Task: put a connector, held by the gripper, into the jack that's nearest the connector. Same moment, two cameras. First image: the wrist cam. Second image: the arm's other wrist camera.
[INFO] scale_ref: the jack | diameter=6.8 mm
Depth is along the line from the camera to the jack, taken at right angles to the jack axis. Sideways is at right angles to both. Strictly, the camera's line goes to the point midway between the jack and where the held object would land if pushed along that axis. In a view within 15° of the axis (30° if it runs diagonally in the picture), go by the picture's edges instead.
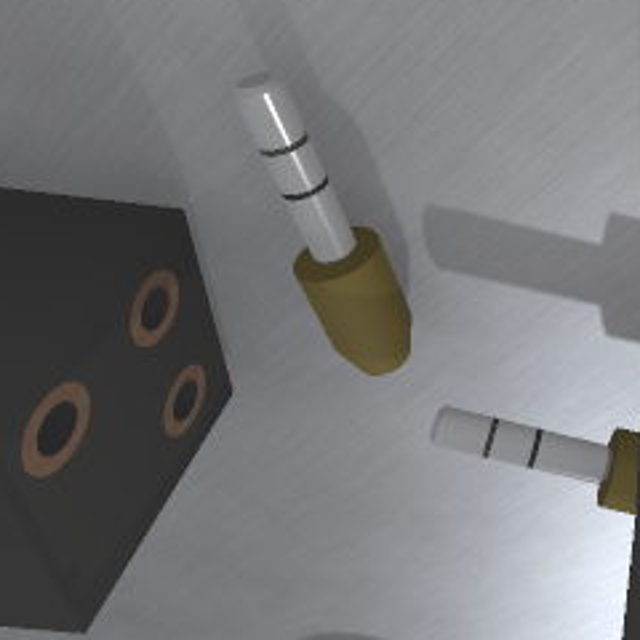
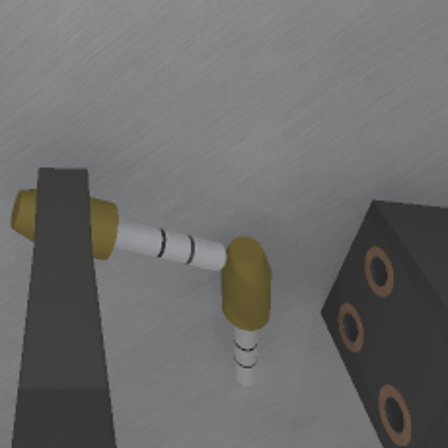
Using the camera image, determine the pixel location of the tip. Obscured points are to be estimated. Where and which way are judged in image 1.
(433, 423)
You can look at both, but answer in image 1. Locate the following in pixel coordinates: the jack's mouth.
(185, 400)
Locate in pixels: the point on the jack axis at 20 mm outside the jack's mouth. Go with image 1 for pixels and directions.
(310, 413)
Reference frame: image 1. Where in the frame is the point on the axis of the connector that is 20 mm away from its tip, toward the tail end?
(551, 452)
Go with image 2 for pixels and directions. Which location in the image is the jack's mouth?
(378, 271)
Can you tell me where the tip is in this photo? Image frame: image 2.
(221, 257)
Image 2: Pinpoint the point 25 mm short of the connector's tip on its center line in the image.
(127, 235)
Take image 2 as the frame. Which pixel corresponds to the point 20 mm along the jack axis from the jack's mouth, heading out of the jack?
(301, 263)
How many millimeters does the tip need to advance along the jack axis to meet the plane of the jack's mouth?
40.1 mm
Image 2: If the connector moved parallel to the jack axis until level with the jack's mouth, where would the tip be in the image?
(377, 273)
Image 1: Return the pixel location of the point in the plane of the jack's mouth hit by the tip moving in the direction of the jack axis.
(184, 397)
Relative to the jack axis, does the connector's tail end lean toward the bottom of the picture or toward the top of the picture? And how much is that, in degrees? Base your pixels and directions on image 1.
7° down
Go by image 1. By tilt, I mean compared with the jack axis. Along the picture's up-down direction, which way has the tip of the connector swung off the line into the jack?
Upward
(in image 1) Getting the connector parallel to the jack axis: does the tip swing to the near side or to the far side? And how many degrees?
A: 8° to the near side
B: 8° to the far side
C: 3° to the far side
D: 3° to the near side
B
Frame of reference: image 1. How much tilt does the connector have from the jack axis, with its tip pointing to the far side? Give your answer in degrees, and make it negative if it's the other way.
-8
